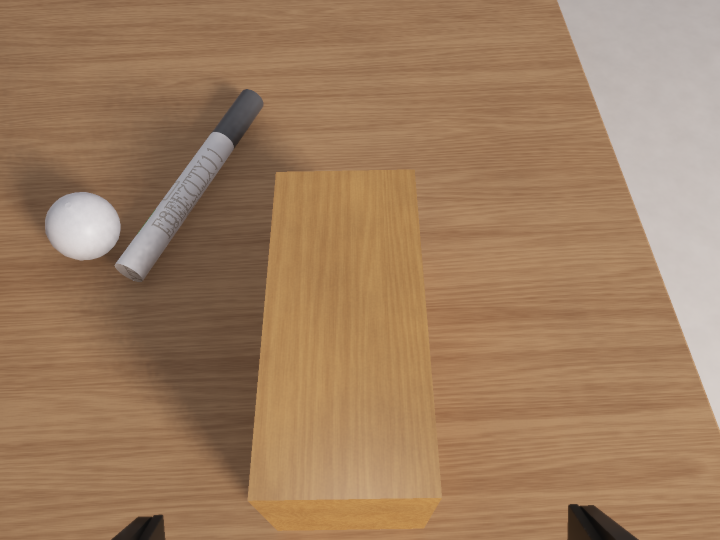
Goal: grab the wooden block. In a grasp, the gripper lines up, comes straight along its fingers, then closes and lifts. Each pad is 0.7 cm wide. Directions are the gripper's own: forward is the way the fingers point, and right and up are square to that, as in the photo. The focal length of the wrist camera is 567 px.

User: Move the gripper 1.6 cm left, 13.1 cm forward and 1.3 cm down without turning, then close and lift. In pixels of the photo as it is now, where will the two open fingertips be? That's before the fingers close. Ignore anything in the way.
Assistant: (237, 371) and (411, 367)

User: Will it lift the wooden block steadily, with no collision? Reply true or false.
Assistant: false

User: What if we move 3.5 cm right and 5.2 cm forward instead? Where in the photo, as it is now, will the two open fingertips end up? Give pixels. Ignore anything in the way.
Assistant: (358, 413) and (624, 406)
